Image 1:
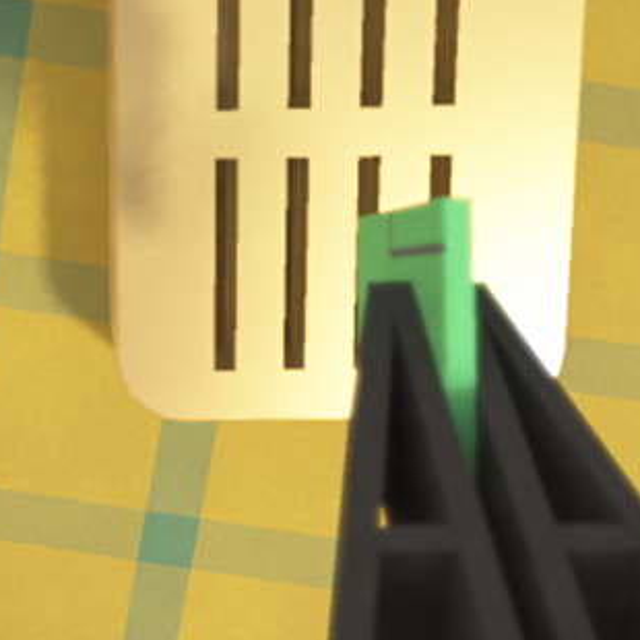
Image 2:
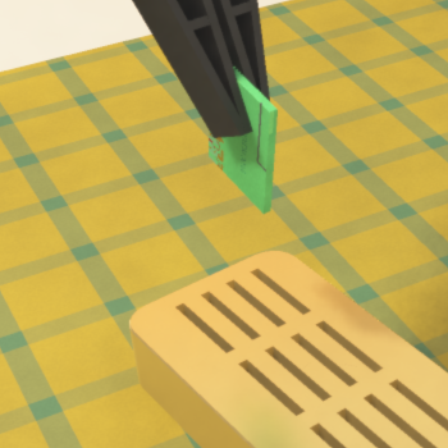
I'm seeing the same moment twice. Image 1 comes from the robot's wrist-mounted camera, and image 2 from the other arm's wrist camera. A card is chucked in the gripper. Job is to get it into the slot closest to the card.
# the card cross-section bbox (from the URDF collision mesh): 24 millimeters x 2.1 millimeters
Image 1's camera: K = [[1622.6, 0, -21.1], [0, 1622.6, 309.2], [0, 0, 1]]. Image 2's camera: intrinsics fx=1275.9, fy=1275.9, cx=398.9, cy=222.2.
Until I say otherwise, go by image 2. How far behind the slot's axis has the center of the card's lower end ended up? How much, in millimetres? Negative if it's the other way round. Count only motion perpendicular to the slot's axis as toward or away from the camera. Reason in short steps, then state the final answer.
Image 2: leading end at (239, 183), slot at (255, 302)
Image 1: leading end at (369, 351), slot at (296, 265)
Let g be the gap along the axis, d the offset away from image 2's camera, and s the offset to the right in image 2
s ≈ -1.0 mm
In image 2 it looks 29.2 mm out along the axis: 0.79 g + 0.61 d = 29.2
In image 1 it looks 1.0 mm across the axis (right is positive): -0.9 d - 0.43 s = 1.0
Solving: g = 37.5 mm, d = -0.6 mm
Answer: -0.6

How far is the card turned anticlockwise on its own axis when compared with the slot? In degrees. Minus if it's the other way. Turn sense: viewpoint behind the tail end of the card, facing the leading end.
0

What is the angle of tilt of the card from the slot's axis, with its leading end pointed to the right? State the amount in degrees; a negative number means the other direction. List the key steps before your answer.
Leading end at (239, 183)
30 mm back along its center line: (243, 87)
If it were straight, that would be at (227, 74)
The difference has a component of 14.4 px to the right
At about 4.4 px/mm, that's 14.4 / 4.4 = 3.3 mm
Its tail end leans asin(3.3 / 30) = 6° that way, so its leading end points to the left
Answer: -6

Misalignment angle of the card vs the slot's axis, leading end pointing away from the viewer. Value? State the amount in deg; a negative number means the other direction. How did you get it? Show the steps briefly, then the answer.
Leading end at (239, 183)
30 mm back along its center line: (243, 87)
If it were straight, that would be at (227, 74)
The difference has a component of 12.2 px toward the viewer
At about 2.04 px/mm, that's 12.2 / 2.04 = 6.0 mm
Its tail end leans asin(6.0 / 30) = 12° that way, so its leading end points away from the viewer
Answer: +12
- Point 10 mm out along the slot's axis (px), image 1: (309, 285)
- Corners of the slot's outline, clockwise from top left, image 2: (225, 283), (233, 279), (286, 323), (278, 327)
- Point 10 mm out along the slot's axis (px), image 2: (252, 271)
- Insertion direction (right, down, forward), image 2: [0.02, 0.83, 0.56]
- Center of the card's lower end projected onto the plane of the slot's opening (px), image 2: (251, 304)
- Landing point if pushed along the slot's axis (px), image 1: (306, 264)

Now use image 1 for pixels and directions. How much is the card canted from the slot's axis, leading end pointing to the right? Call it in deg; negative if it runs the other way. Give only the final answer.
0

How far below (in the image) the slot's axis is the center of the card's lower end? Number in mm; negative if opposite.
-0.1
